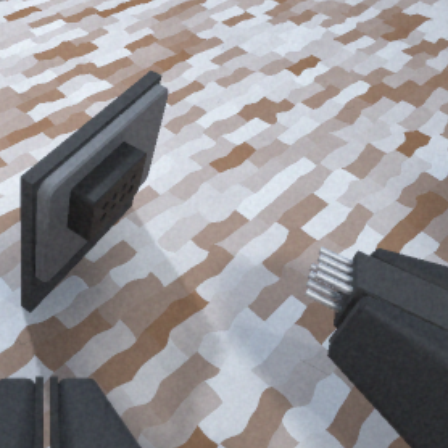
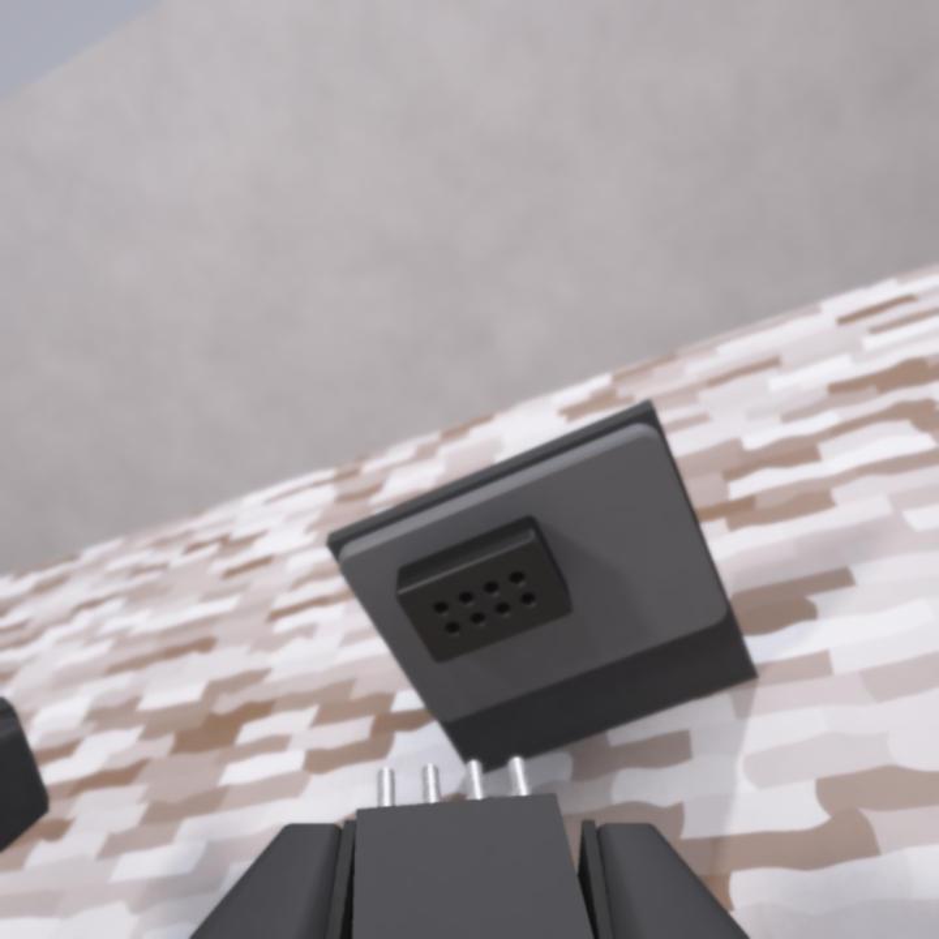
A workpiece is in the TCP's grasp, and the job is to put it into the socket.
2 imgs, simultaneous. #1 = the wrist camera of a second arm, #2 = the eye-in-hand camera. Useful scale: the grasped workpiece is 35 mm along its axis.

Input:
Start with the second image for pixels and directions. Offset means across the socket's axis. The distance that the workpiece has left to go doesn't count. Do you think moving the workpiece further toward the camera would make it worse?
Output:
Yes
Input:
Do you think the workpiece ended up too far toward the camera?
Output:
Yes
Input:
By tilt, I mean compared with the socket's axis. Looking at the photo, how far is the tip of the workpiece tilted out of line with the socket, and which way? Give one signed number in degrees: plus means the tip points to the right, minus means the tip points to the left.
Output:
-5°
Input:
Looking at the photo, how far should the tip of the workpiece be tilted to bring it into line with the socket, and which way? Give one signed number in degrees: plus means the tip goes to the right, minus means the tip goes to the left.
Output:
5°
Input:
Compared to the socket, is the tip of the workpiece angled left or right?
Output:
Left.
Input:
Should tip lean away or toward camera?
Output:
toward
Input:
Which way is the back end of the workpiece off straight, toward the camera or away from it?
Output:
Toward the camera, by 2°.
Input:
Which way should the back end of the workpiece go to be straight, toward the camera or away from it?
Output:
Away from the camera, by 2°.
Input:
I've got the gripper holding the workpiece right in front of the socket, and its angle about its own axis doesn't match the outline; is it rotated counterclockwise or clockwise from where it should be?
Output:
It's rotated 25° clockwise from where it should be.
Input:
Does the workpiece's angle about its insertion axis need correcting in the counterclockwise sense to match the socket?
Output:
Yes.
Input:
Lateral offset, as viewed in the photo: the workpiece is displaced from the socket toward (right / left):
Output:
Left
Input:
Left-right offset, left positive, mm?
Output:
5.7 mm
